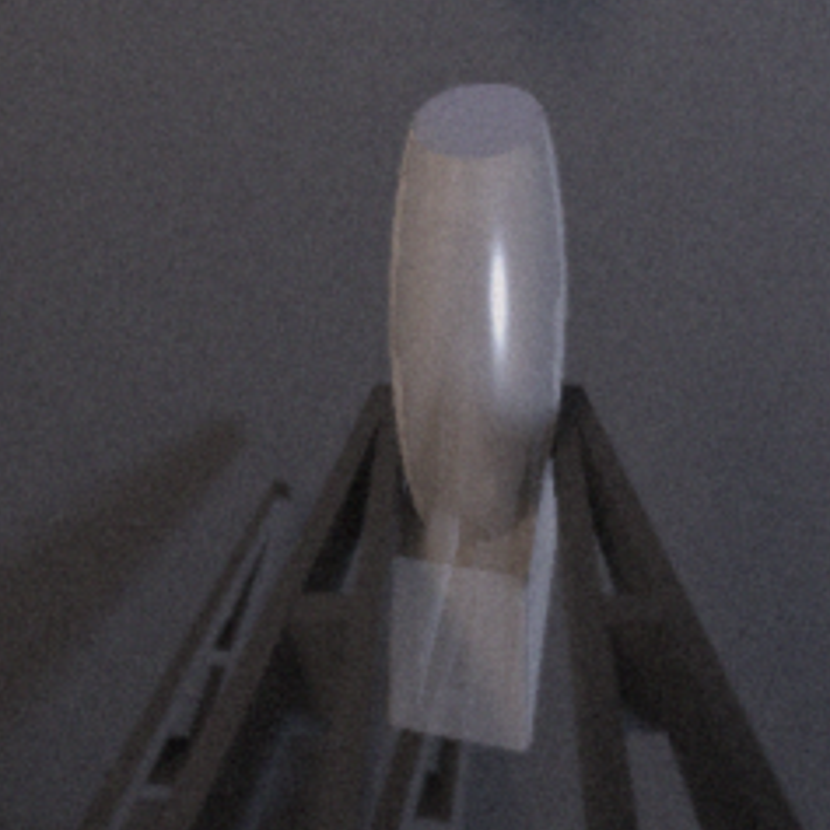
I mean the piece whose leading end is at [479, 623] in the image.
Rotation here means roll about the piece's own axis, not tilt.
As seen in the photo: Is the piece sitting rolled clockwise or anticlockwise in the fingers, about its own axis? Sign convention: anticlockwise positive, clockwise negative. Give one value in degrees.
-10.6
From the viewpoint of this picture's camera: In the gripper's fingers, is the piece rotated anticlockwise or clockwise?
Clockwise
